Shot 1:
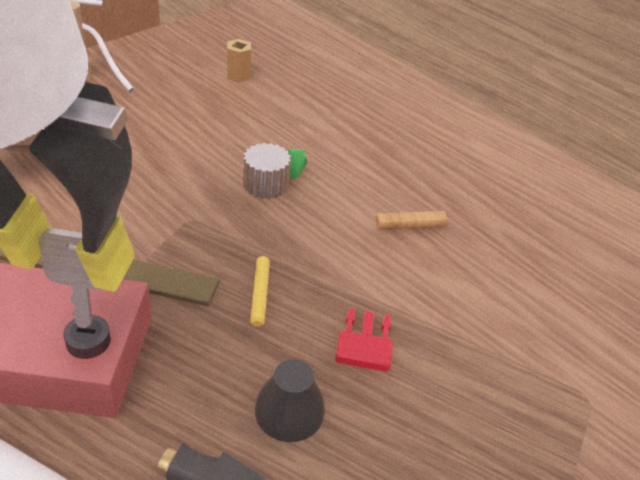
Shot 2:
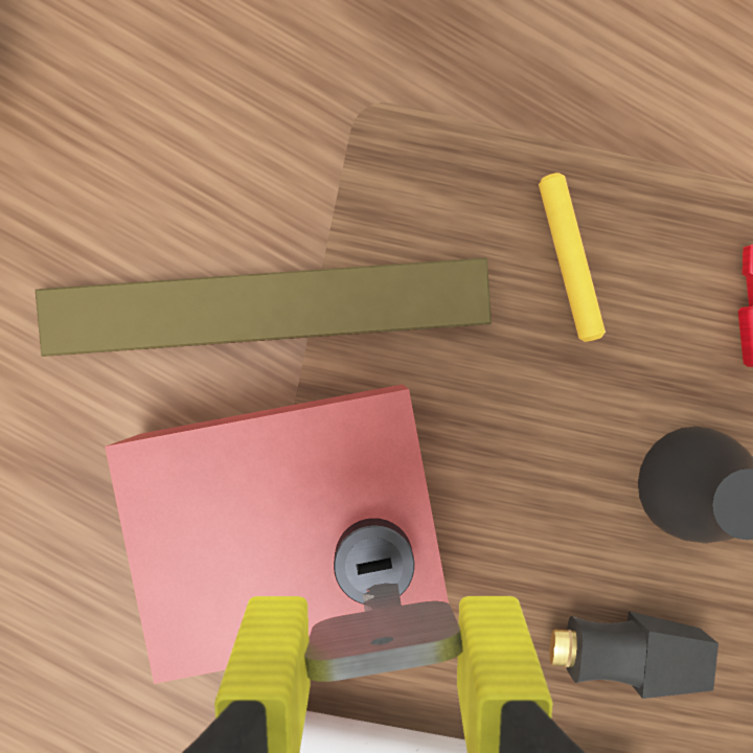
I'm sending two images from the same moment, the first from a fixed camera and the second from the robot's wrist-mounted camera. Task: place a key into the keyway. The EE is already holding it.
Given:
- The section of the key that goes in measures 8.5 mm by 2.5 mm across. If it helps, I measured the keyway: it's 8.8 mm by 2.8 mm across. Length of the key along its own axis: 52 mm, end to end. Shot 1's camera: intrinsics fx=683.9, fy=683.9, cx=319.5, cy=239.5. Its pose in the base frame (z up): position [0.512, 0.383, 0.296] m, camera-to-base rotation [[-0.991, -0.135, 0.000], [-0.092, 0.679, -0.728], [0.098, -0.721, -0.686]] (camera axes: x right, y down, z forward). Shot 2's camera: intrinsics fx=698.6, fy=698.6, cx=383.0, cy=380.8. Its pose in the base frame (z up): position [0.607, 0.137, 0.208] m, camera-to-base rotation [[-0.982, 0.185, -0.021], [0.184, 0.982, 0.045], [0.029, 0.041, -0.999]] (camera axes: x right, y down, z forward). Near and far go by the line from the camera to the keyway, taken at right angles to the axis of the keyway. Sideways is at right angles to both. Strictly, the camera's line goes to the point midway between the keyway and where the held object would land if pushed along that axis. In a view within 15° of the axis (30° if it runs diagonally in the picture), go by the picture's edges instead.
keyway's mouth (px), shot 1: (86, 330)
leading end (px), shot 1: (83, 325)
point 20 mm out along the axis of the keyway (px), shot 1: (80, 302)
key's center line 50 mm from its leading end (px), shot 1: (71, 238)
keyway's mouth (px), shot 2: (374, 566)
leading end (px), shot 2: (380, 589)
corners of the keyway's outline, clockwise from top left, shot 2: (355, 564), (390, 557), (392, 568), (357, 575)
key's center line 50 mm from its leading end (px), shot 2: (384, 656)
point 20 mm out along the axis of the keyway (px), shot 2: (375, 593)
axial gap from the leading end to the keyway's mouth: 7.8 mm
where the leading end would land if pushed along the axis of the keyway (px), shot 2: (379, 578)
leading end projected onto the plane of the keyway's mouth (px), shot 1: (85, 336)
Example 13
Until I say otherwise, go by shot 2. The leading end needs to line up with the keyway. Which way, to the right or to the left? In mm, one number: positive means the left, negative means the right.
1.2
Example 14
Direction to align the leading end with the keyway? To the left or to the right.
left
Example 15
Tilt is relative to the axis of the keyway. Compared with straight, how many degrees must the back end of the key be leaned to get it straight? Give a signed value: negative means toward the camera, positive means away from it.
+6°
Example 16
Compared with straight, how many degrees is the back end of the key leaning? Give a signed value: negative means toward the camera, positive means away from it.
-6°
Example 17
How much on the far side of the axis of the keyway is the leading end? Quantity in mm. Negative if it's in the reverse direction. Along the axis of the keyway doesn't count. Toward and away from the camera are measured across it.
3.2
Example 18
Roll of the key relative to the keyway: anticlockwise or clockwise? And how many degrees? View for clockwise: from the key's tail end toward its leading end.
clockwise, 2 degrees
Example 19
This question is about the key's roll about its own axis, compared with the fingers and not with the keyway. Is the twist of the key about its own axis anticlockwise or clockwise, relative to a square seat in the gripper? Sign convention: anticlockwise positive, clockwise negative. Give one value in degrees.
9
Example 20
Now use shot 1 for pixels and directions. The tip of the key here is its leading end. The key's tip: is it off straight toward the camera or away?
Toward, by 5°.
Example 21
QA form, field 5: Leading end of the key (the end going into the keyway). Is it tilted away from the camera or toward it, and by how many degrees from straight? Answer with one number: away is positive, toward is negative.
-5°
